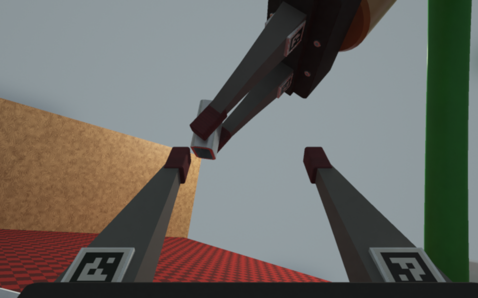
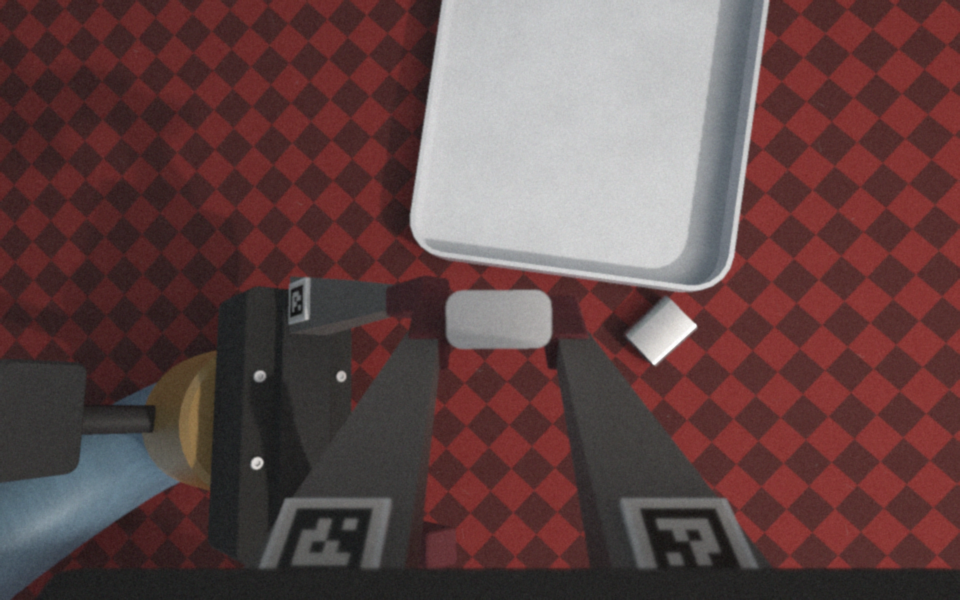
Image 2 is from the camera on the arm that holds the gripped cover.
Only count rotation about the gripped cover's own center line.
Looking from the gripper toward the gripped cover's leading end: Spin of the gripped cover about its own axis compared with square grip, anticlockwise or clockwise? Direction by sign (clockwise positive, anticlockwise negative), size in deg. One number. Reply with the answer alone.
0
